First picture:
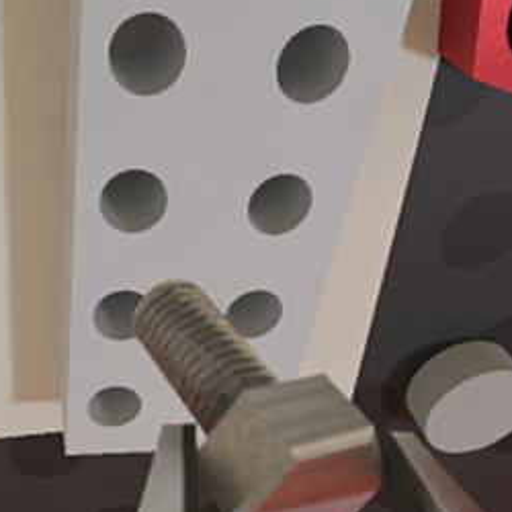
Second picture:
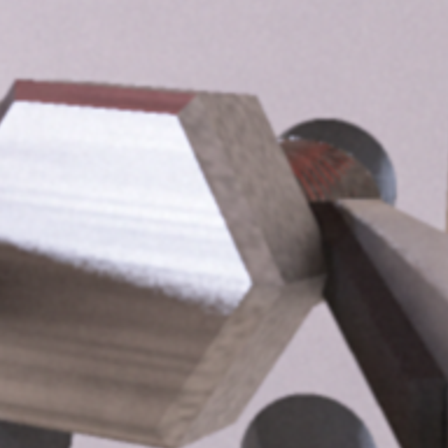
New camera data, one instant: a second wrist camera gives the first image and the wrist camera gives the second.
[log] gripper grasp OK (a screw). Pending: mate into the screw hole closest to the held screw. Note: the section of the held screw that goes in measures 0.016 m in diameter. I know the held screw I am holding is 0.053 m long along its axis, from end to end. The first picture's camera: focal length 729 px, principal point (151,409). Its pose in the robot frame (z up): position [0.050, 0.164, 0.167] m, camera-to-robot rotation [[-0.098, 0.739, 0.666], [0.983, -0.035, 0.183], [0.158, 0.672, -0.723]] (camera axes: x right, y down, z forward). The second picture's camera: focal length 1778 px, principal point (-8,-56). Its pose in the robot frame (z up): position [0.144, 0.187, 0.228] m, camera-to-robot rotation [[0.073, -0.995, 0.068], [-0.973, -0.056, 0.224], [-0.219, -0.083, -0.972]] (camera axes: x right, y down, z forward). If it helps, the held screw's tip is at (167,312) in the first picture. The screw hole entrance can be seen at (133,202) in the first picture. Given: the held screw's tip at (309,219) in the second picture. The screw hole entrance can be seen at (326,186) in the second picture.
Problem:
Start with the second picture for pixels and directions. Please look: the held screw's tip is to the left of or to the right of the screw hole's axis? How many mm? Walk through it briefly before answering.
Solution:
Tip at (309,219), screw hole at (326,186)
Gap along the axis ≈ 47.9 mm
Pushed straight in, it lands at (327,192)
Its miss has a component of 0.3 px to the right
Scale that way ≈ 8.25 px/mm
Offset = 0.3 / 8.25 = 0.0 mm
So: 0.0 mm
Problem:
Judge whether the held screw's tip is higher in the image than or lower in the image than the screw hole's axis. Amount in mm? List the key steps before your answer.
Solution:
Tip at (309,219), screw hole at (326,186)
Gap along the axis ≈ 47.9 mm
Pushed straight in, it lands at (327,192)
Its miss has a component of 6.3 px toward the bottom of the picture
Scale that way ≈ 8.14 px/mm
Offset = 6.3 / 8.14 = 0.8 mm
So: 0.8 mm lower
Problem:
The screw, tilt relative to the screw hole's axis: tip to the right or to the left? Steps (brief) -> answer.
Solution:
Tip at (309,219)
50 mm back along its center line: (97,258)
If it were straight, that would be at (275,268)
The difference has a component of 180.6 px to the left
At about 14.09 px/mm, that's 180.6 / 14.09 = 12.8 mm
Its tail end leans asin(12.8 / 50) = 15° that way, so its tip points to the right
So: right
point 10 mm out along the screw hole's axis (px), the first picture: (139,222)
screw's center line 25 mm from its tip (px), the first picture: (228,390)
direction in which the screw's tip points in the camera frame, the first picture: [-0.41, -0.63, 0.66]
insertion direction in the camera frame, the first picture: [-0.16, -0.67, 0.72]
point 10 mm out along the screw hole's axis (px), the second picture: (323,190)
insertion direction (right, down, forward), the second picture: [0.22, 0.08, 0.97]
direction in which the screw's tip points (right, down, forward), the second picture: [0.46, 0.08, 0.88]
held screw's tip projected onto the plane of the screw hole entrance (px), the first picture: (133,199)
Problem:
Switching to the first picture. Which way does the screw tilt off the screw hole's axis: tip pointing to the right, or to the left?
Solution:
left
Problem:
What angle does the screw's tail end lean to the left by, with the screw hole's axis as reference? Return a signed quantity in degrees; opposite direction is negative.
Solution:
-14
